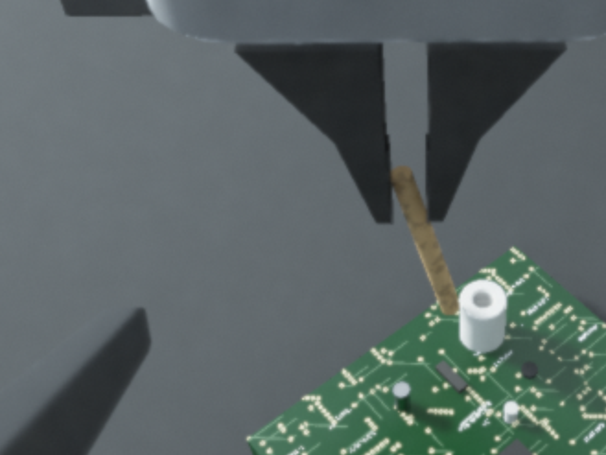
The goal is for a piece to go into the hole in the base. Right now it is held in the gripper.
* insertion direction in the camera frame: [-0.04, 0.66, 0.75]

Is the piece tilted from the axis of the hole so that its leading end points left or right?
right

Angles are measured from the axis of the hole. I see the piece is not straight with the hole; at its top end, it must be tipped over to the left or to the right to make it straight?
It must be tipped to the right.
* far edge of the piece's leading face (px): (451, 299)

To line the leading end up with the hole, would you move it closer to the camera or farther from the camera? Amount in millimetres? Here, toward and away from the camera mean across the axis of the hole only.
4 mm farther

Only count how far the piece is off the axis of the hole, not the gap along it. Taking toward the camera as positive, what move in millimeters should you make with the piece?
-4 mm
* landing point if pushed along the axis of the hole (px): (451, 310)
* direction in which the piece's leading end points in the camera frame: [0.17, 0.68, 0.71]

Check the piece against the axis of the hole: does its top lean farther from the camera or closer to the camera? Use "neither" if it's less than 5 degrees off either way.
neither

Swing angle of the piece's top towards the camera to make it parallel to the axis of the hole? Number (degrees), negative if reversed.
2
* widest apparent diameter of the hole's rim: 21 px
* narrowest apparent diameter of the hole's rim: 17 px
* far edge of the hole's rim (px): (483, 290)
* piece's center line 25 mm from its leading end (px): (428, 246)
